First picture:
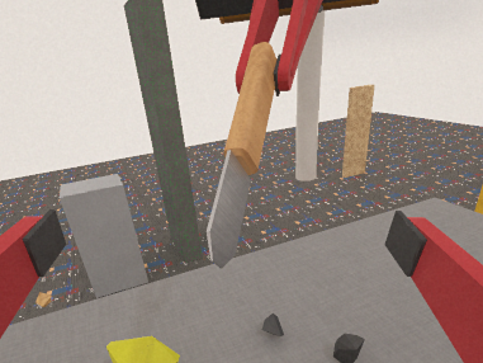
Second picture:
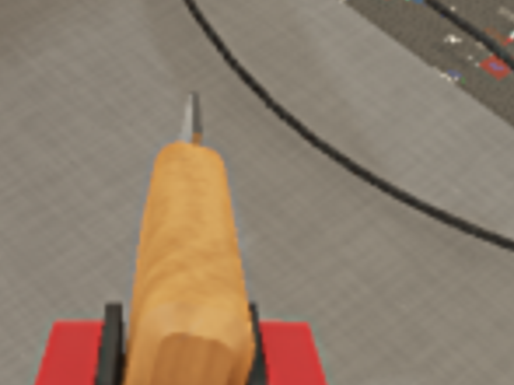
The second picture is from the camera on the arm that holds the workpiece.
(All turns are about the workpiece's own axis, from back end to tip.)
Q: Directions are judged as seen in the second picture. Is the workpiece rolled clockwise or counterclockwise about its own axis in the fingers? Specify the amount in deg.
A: 13° clockwise
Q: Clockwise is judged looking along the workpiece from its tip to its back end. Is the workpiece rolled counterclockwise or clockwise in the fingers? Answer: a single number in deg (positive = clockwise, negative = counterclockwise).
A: -13
